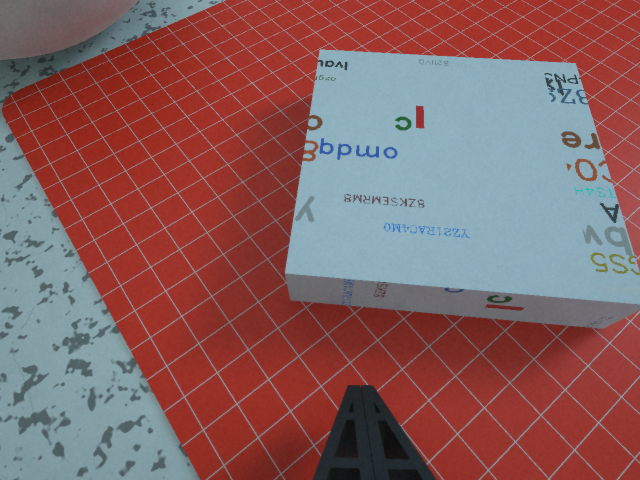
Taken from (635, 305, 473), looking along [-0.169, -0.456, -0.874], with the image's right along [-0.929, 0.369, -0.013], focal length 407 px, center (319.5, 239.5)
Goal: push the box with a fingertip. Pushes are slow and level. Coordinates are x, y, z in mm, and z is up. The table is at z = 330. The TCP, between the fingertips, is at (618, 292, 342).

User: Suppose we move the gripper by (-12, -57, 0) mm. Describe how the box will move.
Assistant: It slides, and turns clockwise by about 15° (seen from above).
